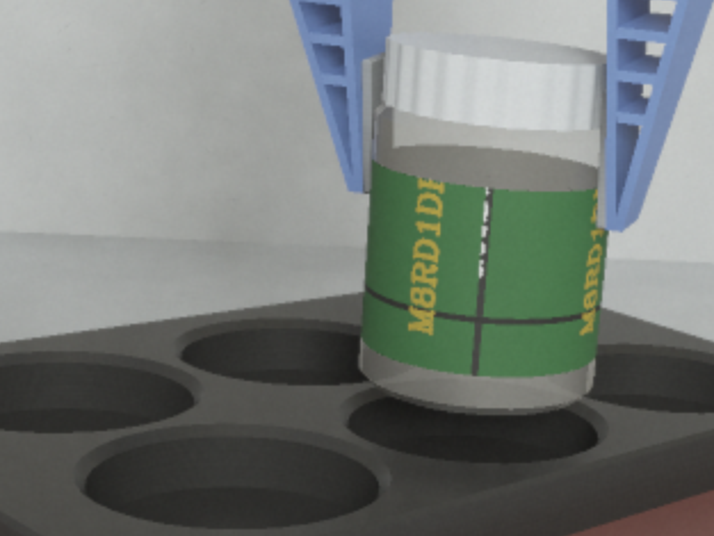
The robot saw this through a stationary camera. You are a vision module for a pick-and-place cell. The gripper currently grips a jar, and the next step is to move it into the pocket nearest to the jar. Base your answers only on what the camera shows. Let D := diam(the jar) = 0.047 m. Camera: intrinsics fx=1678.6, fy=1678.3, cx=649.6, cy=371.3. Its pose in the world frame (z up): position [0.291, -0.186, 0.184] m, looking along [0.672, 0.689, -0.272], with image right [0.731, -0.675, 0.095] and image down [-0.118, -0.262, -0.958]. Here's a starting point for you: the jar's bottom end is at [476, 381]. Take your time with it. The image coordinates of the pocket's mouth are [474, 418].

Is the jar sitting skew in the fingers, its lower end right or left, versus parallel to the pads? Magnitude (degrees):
Left, 1.2°
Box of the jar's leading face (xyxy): [369, 351, 581, 415]
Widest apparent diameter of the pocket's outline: 251 px
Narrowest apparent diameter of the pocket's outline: 77 px

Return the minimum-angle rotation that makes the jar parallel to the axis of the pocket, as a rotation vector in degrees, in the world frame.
[-1, 0, 0]

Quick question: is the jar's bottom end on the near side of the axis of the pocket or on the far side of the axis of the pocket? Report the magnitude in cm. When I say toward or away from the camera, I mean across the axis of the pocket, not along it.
Near side, 0.07 cm
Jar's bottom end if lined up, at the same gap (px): [477, 380]

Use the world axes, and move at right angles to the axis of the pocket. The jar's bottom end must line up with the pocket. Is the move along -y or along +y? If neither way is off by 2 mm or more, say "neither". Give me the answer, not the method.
neither
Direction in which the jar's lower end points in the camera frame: [-0.11, 0.96, 0.28]

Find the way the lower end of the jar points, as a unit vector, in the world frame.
[-0.01, 0.01, -1.00]
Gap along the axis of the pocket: 0.80 cm
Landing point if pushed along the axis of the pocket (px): [473, 419]
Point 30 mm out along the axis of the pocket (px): [484, 274]
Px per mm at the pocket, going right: 4.9

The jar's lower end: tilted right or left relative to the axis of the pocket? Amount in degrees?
Left, 0.8°

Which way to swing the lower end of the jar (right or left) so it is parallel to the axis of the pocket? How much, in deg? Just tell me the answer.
Right, 0.8°
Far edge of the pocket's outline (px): [477, 382]

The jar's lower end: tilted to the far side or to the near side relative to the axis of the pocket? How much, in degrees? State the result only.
Far side, 0.3°
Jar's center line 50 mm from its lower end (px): [496, 135]
